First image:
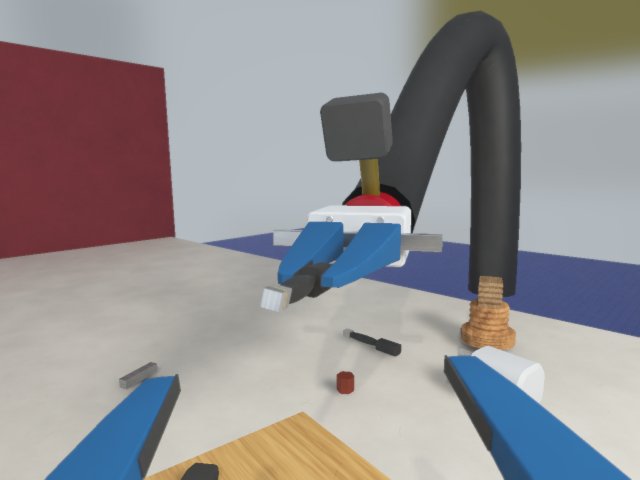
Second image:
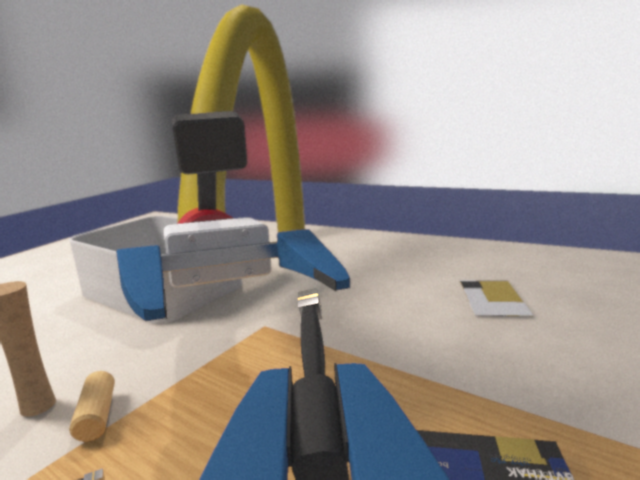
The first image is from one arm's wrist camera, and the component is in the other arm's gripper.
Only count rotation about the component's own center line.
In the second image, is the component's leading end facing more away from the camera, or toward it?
Away
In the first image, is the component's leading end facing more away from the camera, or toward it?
Toward
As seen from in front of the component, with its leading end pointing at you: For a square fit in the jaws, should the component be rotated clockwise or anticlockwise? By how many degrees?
Anticlockwise, 11°
